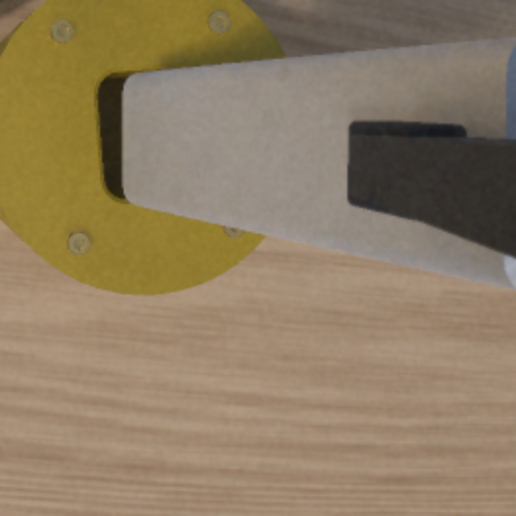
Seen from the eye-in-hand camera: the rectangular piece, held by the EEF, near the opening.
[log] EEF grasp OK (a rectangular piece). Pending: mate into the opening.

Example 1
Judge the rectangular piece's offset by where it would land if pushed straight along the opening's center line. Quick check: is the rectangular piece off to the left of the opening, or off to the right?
It's off to the left.
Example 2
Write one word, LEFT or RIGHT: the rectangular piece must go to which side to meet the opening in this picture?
RIGHT
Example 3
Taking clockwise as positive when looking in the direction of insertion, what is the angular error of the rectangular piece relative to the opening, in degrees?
4.3°
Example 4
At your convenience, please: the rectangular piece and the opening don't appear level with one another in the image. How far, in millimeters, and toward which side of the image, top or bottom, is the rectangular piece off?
Toward the bottom, 1 mm
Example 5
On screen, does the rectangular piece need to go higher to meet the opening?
Yes
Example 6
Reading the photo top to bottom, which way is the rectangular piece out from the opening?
Toward the bottom
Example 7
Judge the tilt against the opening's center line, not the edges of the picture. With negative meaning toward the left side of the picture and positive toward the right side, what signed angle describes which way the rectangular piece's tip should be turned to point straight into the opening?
+7.7°
